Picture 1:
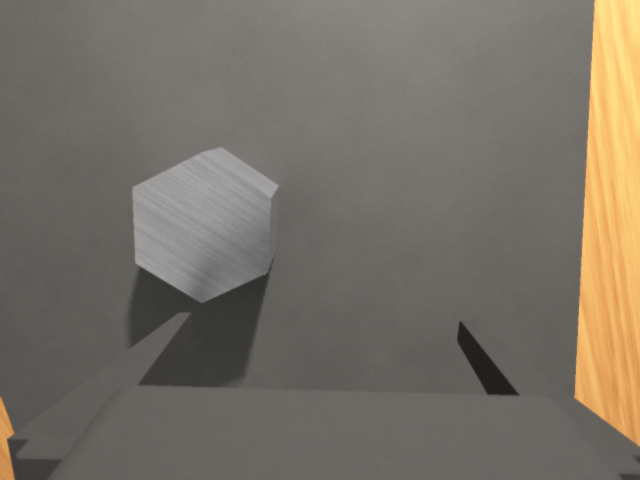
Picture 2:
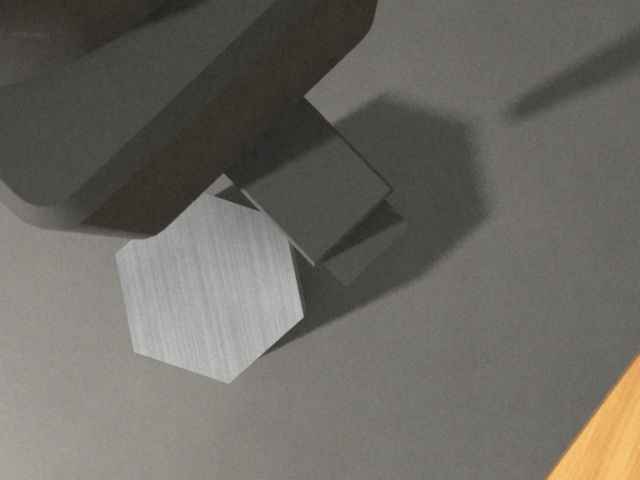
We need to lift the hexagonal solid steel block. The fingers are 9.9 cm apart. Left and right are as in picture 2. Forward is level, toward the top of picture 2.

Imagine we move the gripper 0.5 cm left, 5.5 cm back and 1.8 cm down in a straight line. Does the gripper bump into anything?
Yes.
